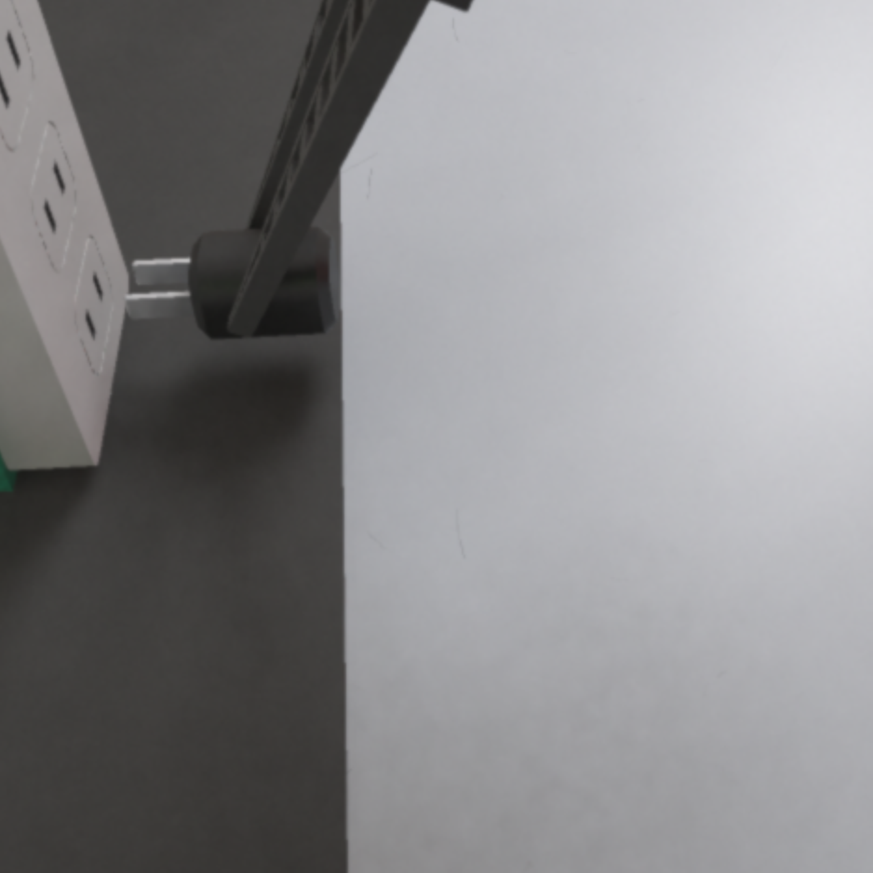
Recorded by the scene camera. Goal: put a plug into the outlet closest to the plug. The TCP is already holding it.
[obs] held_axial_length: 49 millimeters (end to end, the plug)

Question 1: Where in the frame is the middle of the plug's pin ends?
(131, 290)

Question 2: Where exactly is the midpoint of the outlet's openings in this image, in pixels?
(94, 305)

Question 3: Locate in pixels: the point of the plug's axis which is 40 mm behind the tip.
(296, 281)

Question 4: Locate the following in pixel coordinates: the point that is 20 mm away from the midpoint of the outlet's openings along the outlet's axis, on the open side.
(178, 300)

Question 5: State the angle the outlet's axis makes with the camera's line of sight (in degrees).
74°

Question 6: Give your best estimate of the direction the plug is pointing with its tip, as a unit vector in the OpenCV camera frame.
[-1.00, 0.05, 0.01]

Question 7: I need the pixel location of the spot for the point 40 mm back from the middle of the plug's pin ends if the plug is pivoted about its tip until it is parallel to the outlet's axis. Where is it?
(296, 280)

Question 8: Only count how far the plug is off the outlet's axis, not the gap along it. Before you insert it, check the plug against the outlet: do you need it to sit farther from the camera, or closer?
Closer

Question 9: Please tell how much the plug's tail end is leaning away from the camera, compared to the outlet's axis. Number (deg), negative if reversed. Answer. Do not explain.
0
